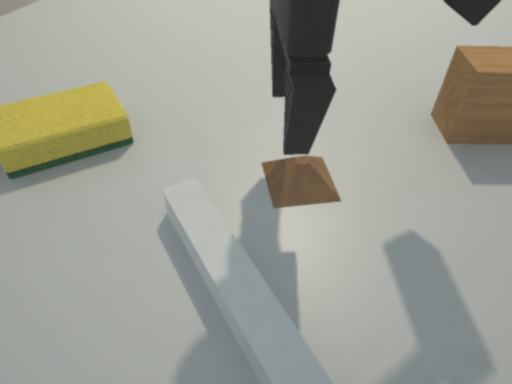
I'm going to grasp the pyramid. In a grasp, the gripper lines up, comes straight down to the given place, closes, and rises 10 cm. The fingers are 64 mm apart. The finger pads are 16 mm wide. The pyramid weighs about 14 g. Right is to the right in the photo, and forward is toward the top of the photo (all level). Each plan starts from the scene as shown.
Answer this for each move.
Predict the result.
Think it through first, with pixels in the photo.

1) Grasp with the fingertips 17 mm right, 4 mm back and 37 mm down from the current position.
Open fingertips: (301, 140) and (315, 195)
Their height above the table: 15 mm
Way in: clear.
The fingers overlap it by 7 mm from their tips.
They meet a corner or a slope.
That's too steep for friction to hold.
Answer: It slips out of the fingers as they lift.

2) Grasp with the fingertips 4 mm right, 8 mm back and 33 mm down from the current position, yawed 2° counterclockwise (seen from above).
Open fingertips: (284, 138) and (299, 195)
Their height above the table: 18 mm
Way in: clear.
The fingers overlap it by 3 mm from their tips.
They meet a corner or a slope.
That's too steep for friction to hold.
Answer: It slips out of the fingers as they lift.
